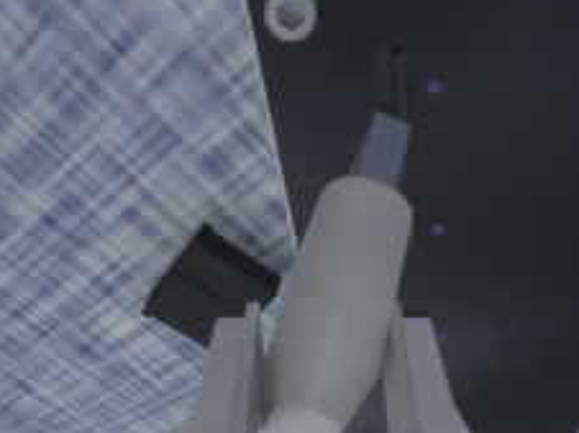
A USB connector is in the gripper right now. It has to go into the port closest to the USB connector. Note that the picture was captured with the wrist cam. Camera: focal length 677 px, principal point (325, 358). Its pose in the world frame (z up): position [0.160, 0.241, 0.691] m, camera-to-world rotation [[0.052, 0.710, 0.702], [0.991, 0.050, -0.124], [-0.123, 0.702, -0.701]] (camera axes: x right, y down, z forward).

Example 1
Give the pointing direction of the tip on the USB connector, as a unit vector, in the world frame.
[-0.21, 0.12, -0.97]

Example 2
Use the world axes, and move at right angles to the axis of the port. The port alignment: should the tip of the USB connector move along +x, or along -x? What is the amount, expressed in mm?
0.0 mm

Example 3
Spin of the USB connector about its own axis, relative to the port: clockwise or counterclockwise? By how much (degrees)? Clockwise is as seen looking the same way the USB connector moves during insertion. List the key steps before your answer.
Across its tip, its midline runs from (360, 147) to (394, 160)
Matched to the port, that would run from (359, 153) to (395, 154)
So it's rolled about 26° clockwise
Answer: Clockwise, 26 deg

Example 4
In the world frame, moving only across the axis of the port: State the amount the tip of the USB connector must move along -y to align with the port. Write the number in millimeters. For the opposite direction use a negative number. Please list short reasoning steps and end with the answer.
Move right ≈ 3.5 mm, along [-0.15, 0.98, -0.13]
Move to the far side ≈ 0.6 mm, along [0.99, 0.16, -0.01]
y: 3.5 × 0.98 + 0.6 × 0.16 = 3.5 mm
Answer: -3.5

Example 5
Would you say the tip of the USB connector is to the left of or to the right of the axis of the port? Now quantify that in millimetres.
Left, 3.5 mm

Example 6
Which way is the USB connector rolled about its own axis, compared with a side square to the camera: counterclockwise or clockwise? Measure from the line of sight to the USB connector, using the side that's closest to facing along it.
Clockwise

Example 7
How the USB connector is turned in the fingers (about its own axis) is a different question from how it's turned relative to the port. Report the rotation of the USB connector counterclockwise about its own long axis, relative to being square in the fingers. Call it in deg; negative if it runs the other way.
-16

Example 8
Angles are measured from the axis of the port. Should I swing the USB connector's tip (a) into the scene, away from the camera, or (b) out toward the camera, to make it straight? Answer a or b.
a

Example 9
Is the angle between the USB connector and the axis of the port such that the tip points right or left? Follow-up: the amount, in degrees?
Right, 16 deg

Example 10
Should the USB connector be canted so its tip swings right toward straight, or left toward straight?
Left
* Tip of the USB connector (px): (377, 154)
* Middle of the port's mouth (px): (395, 91)
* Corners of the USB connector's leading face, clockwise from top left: (376, 109), (413, 124), (377, 193), (345, 180)
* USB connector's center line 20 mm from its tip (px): (342, 280)
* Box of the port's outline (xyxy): [373, 42, 415, 135]
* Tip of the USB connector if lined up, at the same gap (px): (406, 152)
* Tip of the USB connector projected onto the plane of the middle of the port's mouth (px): (369, 92)
